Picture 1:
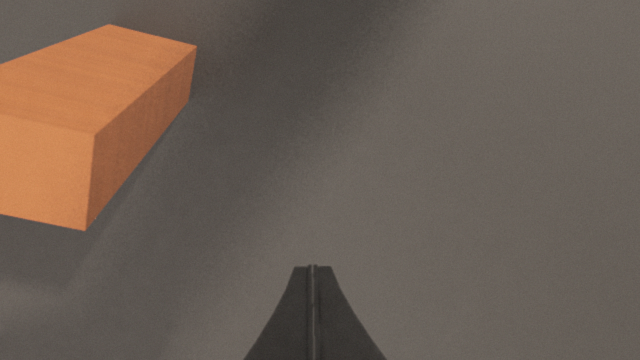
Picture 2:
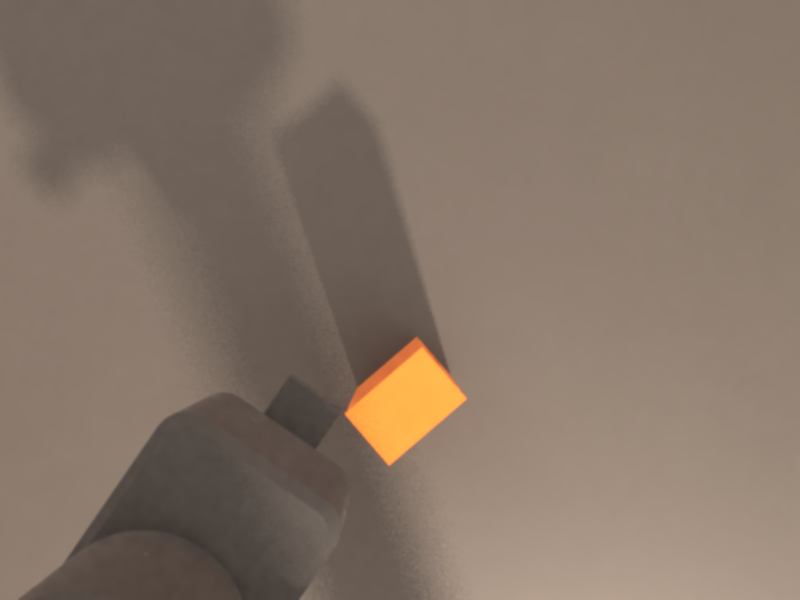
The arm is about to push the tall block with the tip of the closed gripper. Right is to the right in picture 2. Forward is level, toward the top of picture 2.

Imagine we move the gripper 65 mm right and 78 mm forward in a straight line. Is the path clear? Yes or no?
Yes
